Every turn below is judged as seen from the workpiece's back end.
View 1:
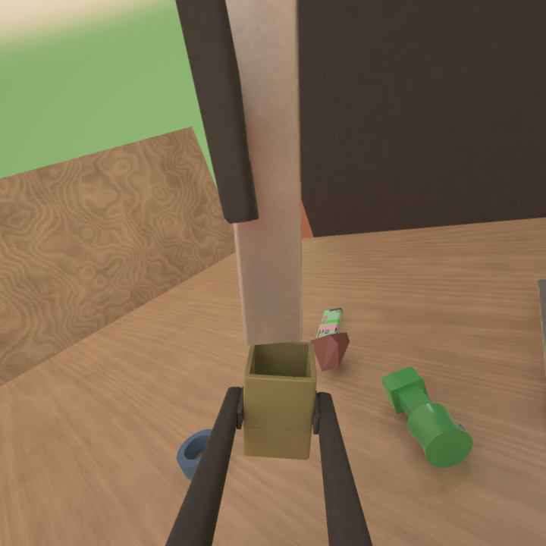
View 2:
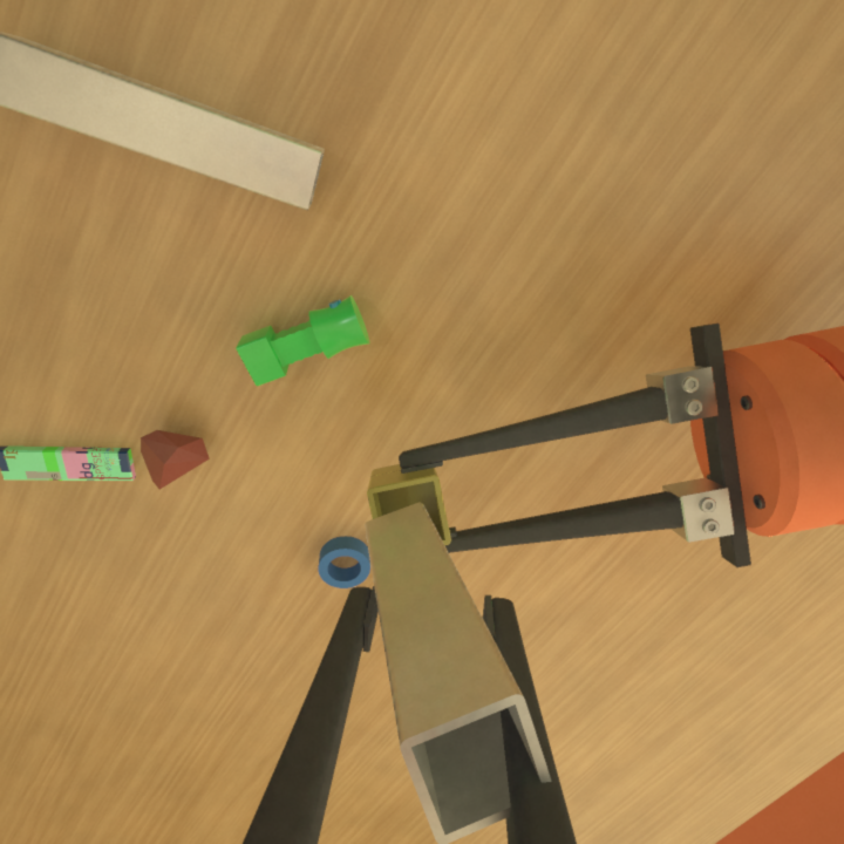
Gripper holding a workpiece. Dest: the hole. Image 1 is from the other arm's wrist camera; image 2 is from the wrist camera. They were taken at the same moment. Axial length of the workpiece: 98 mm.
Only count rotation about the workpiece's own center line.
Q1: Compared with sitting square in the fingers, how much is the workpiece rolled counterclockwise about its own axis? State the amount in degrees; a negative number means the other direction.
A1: 22
